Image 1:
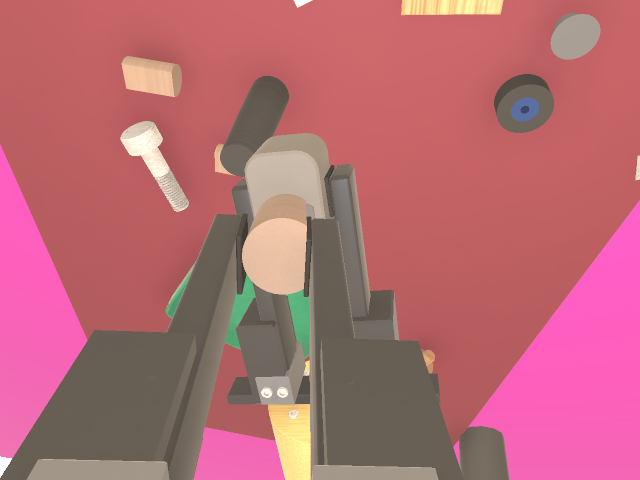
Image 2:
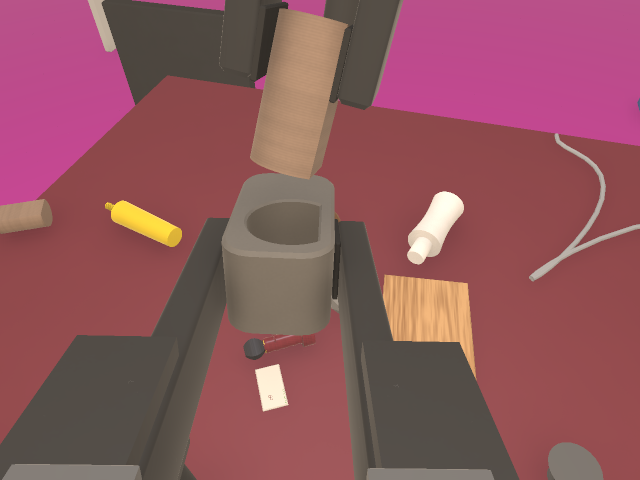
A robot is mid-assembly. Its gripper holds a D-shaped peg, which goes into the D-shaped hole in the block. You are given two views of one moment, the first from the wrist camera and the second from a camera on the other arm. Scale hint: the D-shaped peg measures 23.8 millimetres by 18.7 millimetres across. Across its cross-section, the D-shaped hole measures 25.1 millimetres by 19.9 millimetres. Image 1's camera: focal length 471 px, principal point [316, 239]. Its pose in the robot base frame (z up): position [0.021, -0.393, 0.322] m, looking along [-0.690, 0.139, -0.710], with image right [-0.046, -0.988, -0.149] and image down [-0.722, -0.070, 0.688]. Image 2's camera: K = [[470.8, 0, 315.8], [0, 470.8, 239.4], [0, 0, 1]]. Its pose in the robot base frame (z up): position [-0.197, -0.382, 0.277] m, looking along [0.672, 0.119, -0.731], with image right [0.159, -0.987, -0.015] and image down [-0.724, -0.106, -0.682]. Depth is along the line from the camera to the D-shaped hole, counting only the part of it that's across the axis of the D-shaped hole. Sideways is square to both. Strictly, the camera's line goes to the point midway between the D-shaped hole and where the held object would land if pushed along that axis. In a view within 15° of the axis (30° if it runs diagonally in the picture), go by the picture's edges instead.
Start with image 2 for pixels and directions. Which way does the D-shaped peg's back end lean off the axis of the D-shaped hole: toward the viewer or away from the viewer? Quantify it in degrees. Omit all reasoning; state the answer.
9 degrees away
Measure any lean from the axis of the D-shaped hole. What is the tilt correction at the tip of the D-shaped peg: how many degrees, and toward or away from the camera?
9° away from the camera
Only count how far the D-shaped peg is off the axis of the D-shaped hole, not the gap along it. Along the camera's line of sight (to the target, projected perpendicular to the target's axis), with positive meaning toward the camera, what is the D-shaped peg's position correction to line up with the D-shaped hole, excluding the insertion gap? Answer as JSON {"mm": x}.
{"mm": 9}
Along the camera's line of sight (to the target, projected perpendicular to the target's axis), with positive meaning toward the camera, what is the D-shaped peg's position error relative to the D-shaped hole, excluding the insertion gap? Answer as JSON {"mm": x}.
{"mm": -9}
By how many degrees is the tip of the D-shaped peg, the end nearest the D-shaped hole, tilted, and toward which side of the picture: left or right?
13° to the left
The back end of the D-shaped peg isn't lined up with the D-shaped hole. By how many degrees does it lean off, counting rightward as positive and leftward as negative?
+13°
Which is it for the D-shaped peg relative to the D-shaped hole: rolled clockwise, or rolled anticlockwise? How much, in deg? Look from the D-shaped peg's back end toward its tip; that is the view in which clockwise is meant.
10 degrees clockwise
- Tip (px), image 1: [286, 225]
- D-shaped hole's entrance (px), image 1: [297, 231]
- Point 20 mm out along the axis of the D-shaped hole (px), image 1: [287, 255]
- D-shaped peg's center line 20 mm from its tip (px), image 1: [284, 240]
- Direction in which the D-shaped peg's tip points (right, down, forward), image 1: [-0.03, -0.28, 0.96]
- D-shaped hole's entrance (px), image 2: [292, 220]
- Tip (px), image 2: [292, 165]
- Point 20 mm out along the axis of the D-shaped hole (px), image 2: [292, 150]
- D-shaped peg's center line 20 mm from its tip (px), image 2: [309, 92]
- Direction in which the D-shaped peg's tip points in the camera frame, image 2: [-0.24, 0.91, 0.35]
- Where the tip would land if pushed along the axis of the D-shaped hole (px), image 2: [292, 205]
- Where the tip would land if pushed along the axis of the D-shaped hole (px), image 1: [292, 212]
